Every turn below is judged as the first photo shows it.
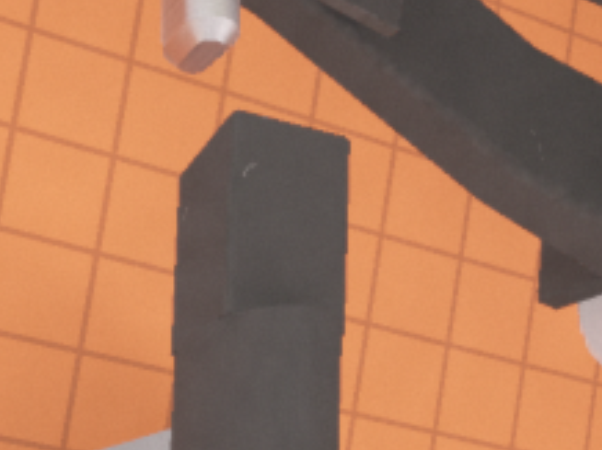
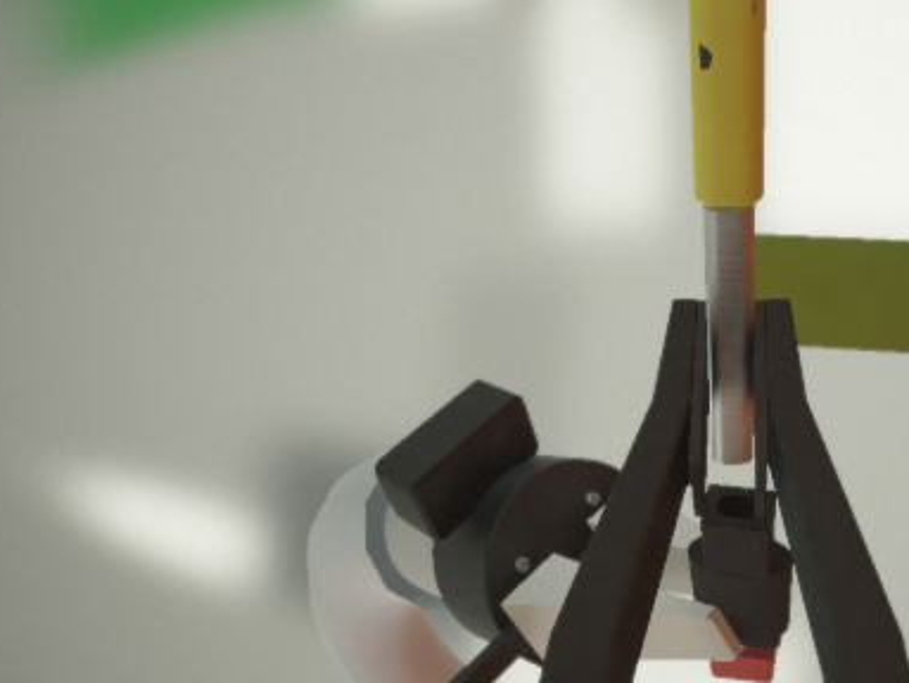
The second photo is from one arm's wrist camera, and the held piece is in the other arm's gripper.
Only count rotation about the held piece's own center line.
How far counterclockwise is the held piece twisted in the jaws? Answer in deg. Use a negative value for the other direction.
-26

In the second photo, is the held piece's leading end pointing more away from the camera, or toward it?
Toward

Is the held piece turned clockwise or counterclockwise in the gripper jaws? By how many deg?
26 degrees clockwise
